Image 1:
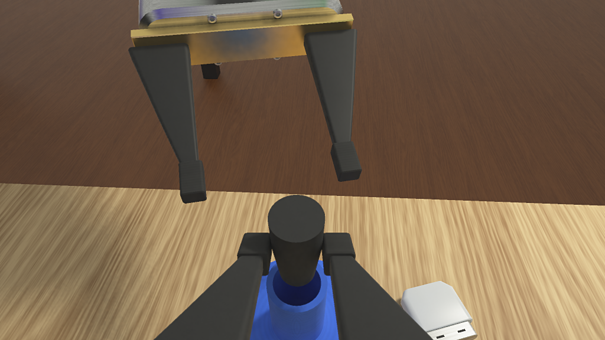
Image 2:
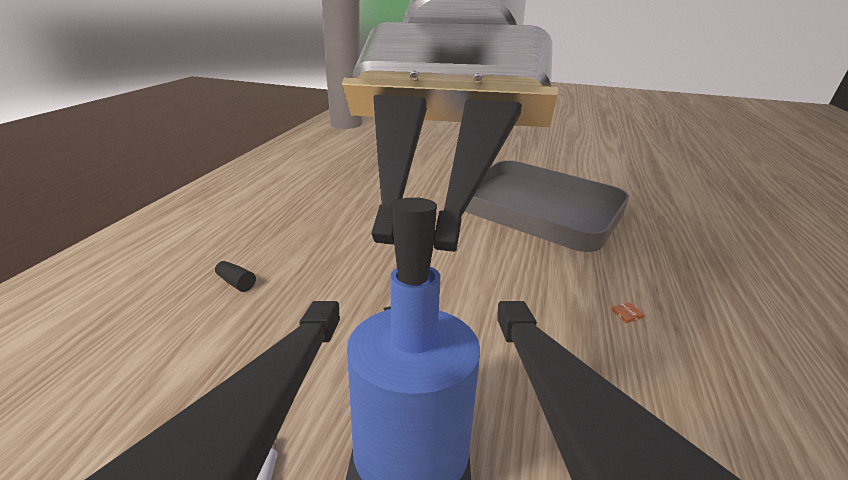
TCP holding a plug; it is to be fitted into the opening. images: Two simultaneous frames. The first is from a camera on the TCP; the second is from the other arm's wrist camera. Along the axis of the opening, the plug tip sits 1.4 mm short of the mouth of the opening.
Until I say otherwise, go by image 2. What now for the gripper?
Move the plug 0.0011 m right and 0.0045 m away from the camera. Then slide it straight in.
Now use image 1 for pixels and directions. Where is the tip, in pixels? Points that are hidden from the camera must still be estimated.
(297, 269)
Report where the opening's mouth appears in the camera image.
(296, 282)
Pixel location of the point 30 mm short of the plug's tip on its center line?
(296, 226)
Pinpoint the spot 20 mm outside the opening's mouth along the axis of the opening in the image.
(296, 256)
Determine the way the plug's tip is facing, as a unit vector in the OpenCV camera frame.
[0.00, 0.66, 0.75]
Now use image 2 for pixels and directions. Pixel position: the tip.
(413, 277)
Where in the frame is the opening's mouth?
(415, 275)
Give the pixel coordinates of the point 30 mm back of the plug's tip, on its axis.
(414, 216)
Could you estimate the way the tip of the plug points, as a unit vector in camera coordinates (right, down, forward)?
[-0.03, 0.91, 0.41]
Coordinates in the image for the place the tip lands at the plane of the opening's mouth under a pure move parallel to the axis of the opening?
(413, 280)
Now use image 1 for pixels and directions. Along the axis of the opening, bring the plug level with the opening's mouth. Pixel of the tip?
(297, 271)
